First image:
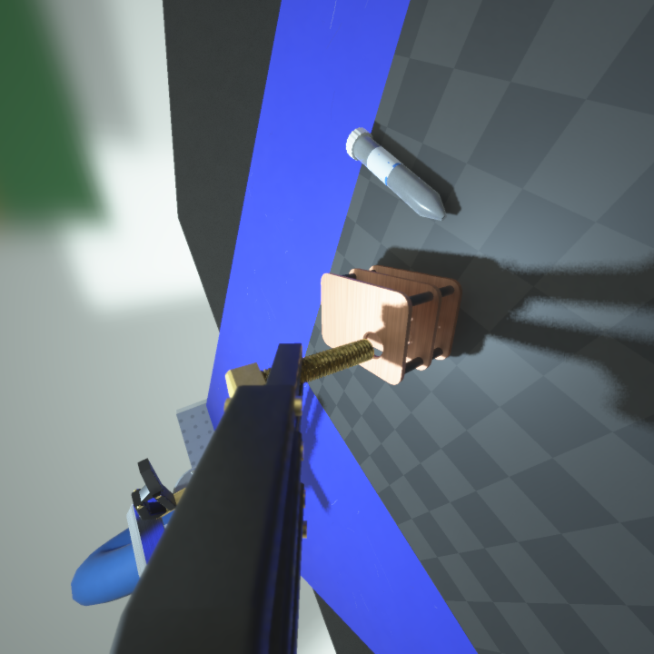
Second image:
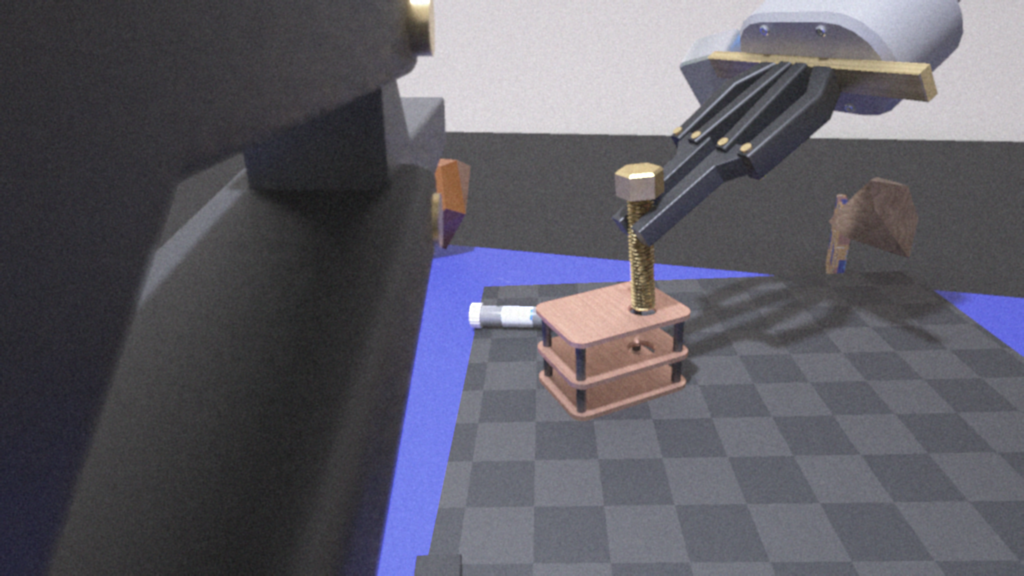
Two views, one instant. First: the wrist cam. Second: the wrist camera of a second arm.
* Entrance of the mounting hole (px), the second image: [642, 308]
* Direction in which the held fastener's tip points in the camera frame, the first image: [0.85, -0.22, 0.49]
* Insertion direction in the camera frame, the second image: [0.06, 0.91, 0.42]
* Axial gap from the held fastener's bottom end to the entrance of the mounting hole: 2.7 mm
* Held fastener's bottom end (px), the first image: [367, 349]
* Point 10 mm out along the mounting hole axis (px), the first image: [358, 350]
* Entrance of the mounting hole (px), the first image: [372, 345]
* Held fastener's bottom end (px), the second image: [643, 305]

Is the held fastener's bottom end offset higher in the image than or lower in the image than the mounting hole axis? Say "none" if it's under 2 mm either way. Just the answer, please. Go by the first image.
none

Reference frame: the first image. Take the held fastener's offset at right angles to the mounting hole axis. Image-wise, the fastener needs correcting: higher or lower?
Higher
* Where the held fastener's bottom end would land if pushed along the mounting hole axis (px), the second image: [643, 310]

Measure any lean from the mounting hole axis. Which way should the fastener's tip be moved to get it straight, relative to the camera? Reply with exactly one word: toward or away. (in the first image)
away

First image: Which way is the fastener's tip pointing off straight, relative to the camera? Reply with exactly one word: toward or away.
toward
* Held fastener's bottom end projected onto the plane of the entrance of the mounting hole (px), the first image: [371, 347]
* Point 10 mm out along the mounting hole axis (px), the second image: [643, 290]
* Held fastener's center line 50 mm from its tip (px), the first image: [278, 378]

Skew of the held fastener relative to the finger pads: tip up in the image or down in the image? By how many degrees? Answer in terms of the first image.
0°
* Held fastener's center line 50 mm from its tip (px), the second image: [640, 210]

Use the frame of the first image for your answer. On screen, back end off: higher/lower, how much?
Higher, 2°

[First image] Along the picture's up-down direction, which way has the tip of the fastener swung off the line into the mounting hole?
Downward
